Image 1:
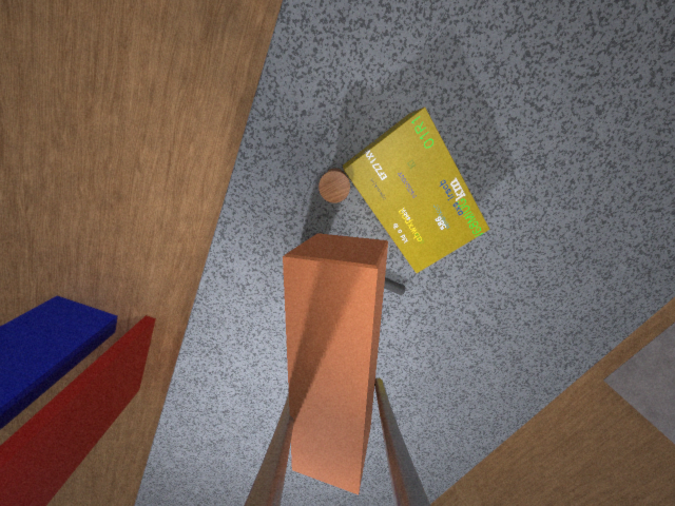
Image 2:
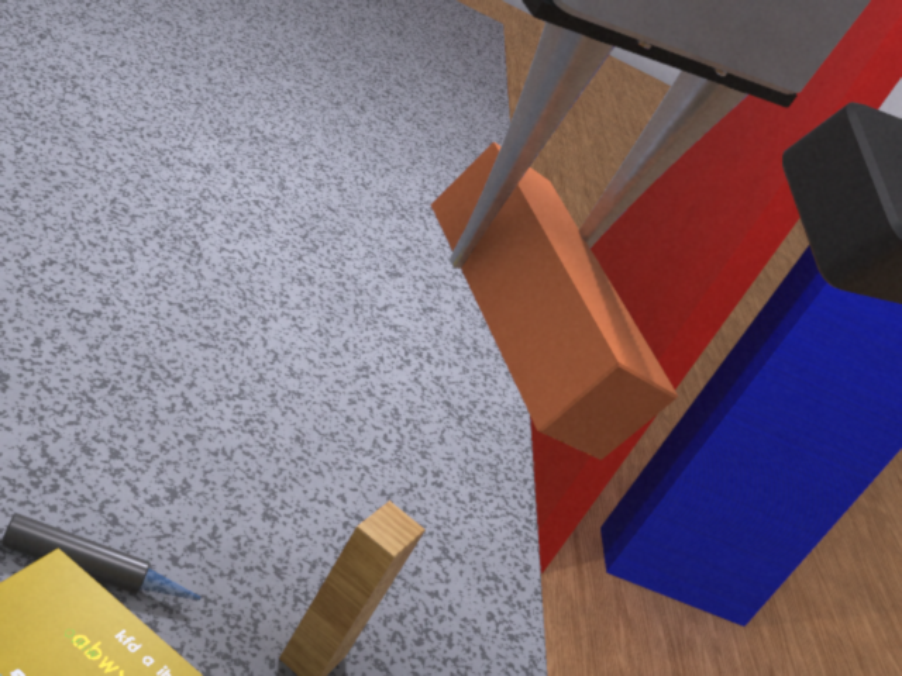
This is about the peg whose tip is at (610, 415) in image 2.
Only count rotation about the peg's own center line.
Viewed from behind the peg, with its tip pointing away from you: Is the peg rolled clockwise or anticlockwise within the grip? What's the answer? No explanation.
anticlockwise

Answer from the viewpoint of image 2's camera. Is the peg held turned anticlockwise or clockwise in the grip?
clockwise

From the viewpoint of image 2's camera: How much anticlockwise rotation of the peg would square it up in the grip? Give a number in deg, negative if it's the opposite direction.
+16.5

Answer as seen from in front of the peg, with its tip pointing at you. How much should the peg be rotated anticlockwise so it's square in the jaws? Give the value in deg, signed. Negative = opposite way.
+16.5
